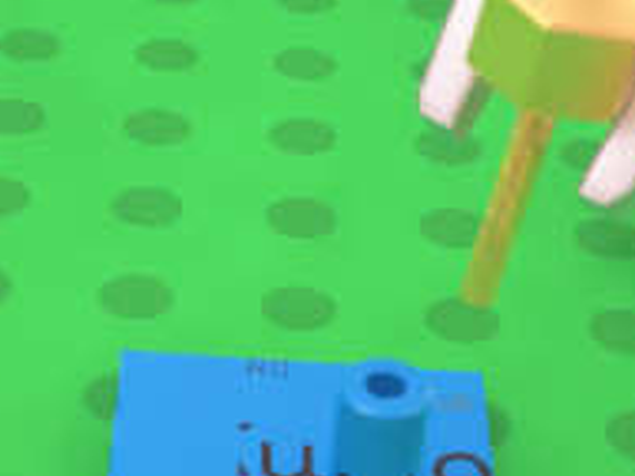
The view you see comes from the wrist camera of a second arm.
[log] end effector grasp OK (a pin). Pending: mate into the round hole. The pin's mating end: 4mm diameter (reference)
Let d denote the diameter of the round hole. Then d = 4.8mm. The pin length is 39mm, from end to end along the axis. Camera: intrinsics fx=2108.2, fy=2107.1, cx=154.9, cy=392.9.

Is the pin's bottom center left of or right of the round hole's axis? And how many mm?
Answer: Right, 8 mm

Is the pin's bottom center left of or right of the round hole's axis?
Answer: Right

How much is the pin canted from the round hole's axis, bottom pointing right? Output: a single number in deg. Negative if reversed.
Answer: -8

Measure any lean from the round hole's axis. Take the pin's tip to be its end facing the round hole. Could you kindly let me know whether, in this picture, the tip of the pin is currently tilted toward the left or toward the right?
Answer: The tip is tilted toward the left.

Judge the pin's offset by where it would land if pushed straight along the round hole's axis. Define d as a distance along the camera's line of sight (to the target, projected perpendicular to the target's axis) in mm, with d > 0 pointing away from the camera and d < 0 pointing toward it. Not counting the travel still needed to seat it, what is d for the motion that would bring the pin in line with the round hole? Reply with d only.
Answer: -6

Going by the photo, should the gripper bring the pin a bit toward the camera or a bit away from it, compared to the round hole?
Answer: A bit toward the camera, 6 mm.

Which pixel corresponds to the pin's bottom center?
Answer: (477, 296)

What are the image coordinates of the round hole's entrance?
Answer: (385, 385)

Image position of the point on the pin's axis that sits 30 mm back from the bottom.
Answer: (555, 64)

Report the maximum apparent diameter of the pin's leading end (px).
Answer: 37 px

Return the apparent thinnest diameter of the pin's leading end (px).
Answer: 21 px

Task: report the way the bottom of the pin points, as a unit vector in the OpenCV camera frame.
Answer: [-0.17, 0.75, 0.64]

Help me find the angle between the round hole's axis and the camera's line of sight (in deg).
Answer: 52 deg

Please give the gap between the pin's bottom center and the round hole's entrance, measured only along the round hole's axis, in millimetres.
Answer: 10 mm

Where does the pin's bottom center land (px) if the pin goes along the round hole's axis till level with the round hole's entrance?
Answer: (465, 365)

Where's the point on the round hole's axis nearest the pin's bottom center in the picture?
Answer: (395, 315)

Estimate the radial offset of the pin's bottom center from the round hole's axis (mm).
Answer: 10 mm
